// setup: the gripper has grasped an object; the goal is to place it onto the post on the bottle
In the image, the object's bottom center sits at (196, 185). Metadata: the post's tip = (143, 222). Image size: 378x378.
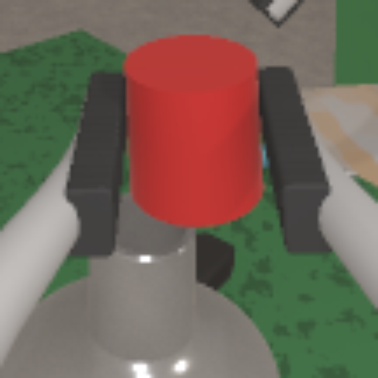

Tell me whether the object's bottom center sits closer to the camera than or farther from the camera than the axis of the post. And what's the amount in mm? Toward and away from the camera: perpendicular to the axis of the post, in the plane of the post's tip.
Closer, 5.1 mm
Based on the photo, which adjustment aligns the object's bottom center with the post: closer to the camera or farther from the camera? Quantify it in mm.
Farther, 5.1 mm
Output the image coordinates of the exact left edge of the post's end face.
(92, 219)
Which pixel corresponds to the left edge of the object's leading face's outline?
(130, 186)
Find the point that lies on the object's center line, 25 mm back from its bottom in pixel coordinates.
(190, 63)
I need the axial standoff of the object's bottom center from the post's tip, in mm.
11.4 mm
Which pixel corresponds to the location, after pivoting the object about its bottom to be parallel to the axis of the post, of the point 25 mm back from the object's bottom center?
(199, 63)
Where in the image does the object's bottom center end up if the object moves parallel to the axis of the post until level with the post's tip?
(195, 241)
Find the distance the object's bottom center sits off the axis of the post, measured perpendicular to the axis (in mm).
12.2 mm
